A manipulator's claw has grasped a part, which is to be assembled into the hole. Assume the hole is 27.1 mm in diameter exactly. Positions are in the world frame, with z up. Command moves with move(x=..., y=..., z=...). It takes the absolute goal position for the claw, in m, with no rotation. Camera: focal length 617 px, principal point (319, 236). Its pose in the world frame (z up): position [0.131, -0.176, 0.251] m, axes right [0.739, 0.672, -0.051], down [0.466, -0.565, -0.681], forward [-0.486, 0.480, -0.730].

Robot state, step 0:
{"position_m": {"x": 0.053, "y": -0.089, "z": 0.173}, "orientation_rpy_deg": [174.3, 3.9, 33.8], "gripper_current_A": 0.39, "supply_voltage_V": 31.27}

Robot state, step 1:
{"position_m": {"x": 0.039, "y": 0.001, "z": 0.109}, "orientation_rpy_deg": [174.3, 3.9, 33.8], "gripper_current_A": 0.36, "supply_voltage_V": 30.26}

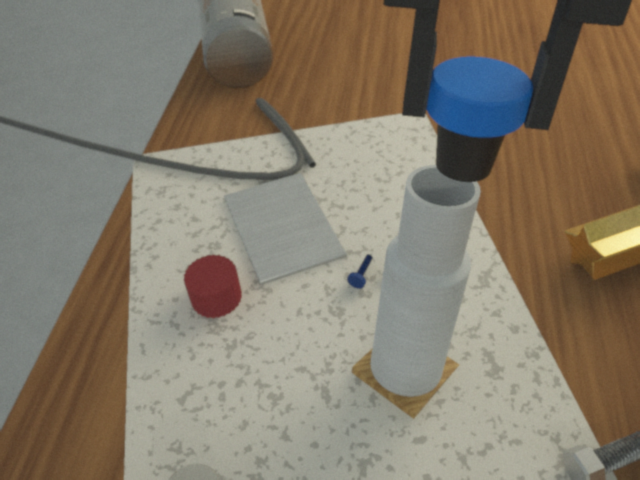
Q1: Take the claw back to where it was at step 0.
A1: move(x=0.053, y=-0.089, z=0.173)

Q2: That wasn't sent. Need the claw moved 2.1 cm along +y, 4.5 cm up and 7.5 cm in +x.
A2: move(x=0.114, y=0.022, z=0.154)

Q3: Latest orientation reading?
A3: [174.3, 3.9, 33.8]
